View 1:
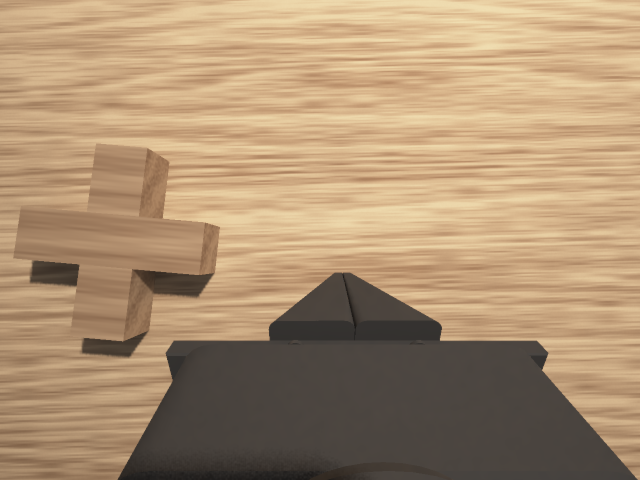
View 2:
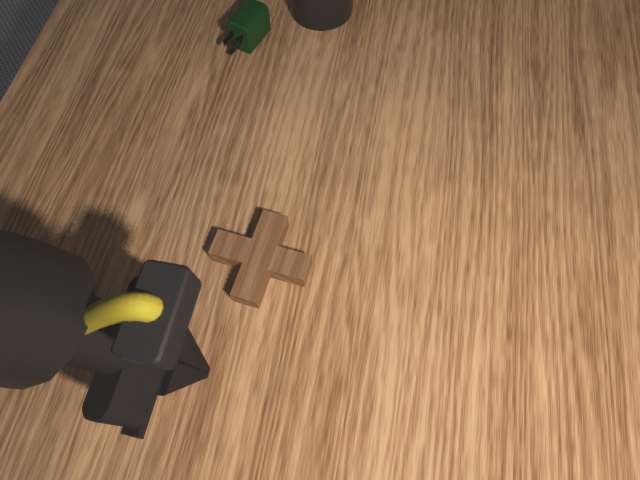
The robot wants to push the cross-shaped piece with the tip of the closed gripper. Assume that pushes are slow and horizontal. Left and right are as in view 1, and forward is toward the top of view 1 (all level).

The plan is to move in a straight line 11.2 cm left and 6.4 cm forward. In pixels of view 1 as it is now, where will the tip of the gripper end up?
(108, 144)

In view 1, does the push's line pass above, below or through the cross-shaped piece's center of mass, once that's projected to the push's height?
Above it

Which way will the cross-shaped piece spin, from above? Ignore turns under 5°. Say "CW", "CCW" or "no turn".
CCW
